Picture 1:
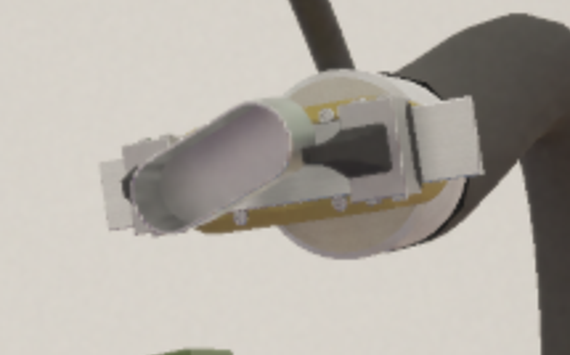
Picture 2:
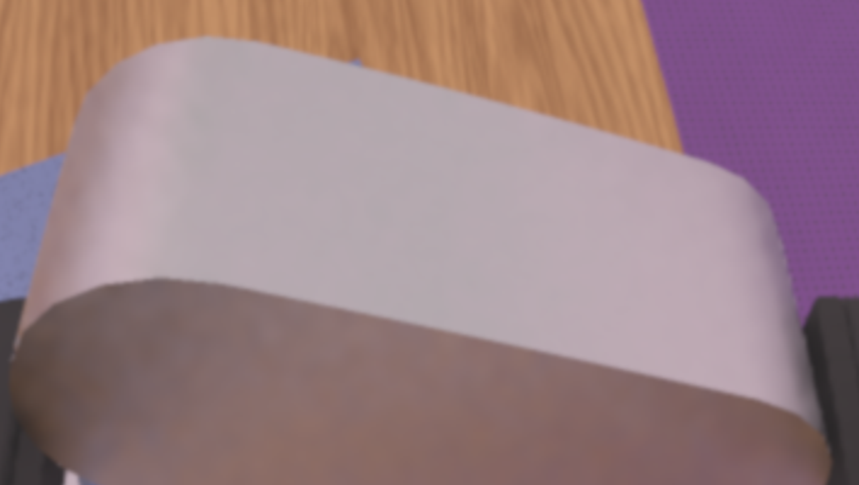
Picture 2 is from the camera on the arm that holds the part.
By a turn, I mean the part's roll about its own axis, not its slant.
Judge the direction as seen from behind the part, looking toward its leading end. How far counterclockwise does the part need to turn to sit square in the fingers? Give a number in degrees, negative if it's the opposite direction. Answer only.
19

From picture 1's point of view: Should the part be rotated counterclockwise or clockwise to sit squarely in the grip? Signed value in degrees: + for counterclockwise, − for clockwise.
-19
